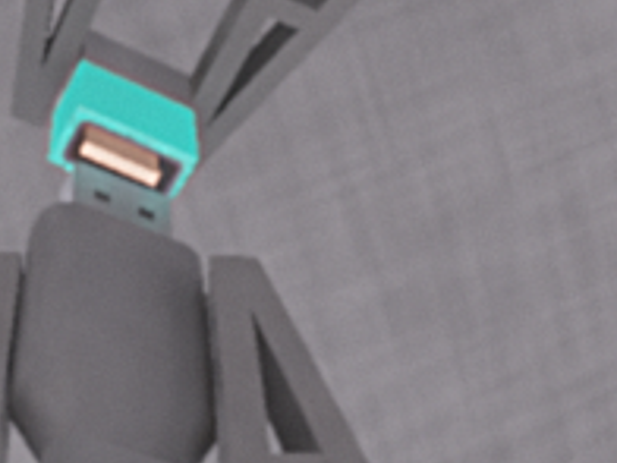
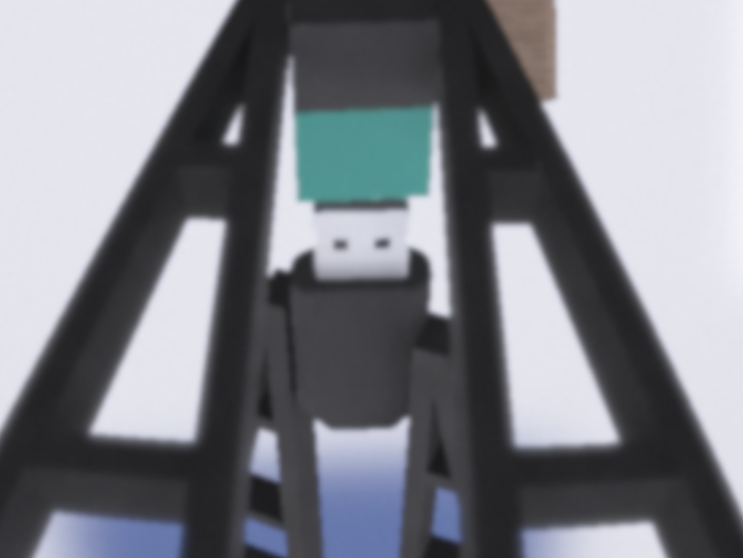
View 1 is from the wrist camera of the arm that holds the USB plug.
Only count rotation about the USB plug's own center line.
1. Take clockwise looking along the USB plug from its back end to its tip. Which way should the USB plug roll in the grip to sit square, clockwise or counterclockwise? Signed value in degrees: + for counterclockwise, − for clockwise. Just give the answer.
24
